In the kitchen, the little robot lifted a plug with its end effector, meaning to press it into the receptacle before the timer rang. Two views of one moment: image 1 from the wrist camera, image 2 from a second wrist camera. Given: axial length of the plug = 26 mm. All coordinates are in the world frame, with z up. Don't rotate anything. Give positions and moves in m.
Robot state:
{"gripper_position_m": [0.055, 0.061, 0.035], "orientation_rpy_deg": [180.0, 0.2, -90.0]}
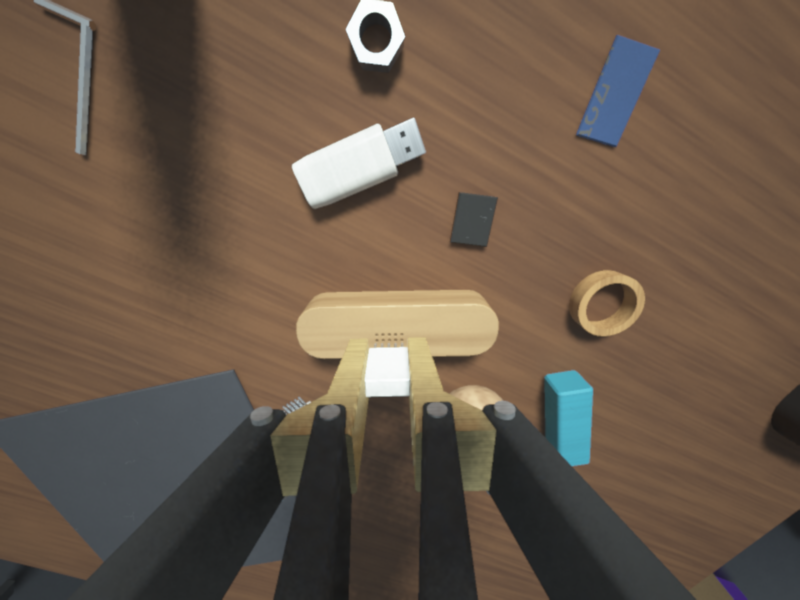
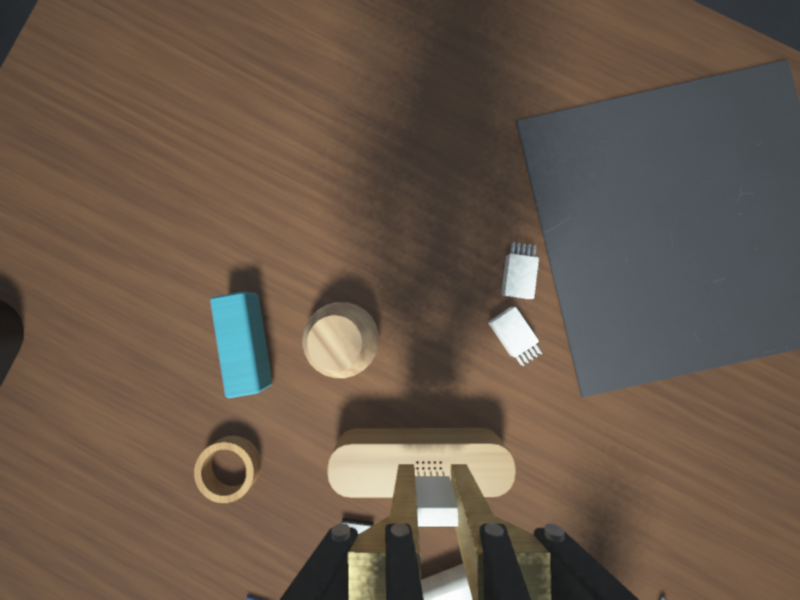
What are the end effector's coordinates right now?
[0.055, 0.061, 0.035]
